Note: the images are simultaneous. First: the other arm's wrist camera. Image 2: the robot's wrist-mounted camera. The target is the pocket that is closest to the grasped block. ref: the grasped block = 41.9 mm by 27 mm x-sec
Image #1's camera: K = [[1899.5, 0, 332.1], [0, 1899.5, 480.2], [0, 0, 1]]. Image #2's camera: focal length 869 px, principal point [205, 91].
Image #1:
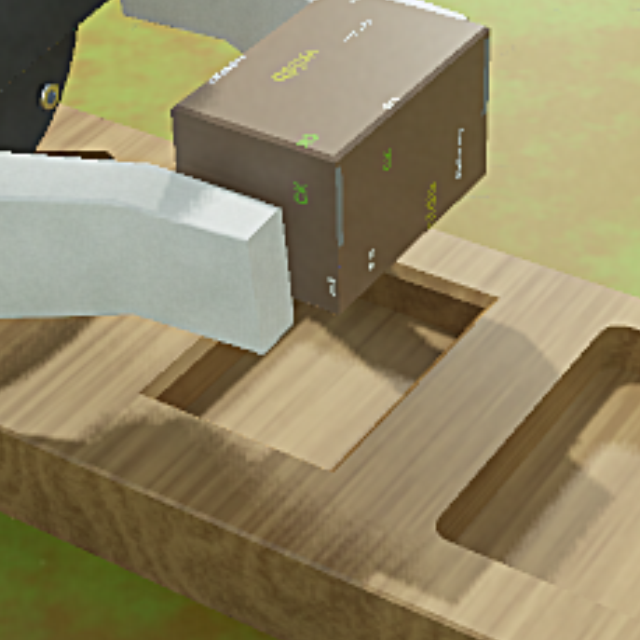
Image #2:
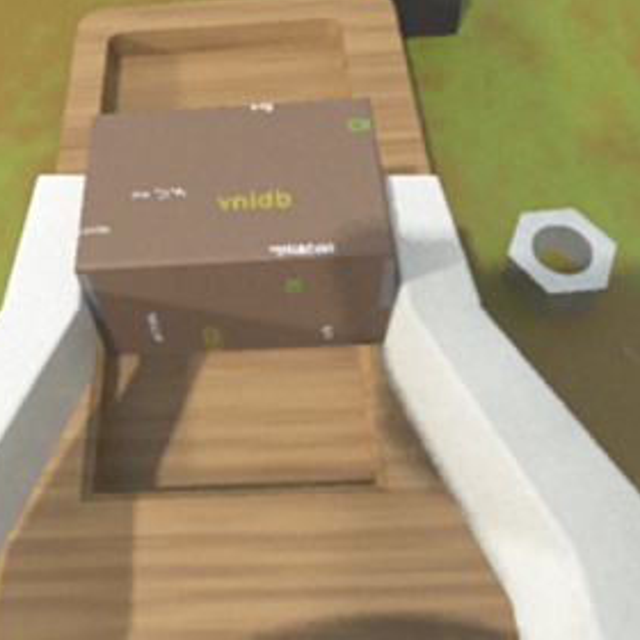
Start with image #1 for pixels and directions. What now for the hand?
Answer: Move the grasped block 3 mm left and 7 mm farther from the camera. Then guide it straight in.
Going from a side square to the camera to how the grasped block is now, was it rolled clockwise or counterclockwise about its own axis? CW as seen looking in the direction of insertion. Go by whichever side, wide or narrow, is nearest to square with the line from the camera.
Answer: Clockwise
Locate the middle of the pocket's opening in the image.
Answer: [324, 344]
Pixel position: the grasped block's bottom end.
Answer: [338, 218]
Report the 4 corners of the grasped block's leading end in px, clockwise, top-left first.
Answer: [190, 260], [339, 134], [480, 179], [338, 315]
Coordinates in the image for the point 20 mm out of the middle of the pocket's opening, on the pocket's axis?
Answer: [320, 242]
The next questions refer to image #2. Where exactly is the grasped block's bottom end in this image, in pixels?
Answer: [242, 273]
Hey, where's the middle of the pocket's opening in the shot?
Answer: [230, 389]
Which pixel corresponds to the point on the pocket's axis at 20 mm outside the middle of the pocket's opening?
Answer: [221, 338]
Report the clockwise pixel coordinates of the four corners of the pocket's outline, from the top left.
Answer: [105, 312], [354, 300], [377, 481], [90, 490]
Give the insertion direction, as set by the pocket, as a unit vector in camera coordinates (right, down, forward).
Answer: [0.10, 0.68, 0.73]
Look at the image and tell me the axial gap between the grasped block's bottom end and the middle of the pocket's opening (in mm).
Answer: 29 mm
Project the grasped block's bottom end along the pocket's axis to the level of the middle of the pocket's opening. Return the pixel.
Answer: [252, 355]
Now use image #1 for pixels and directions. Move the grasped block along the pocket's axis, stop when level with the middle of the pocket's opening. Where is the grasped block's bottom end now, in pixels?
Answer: [342, 371]
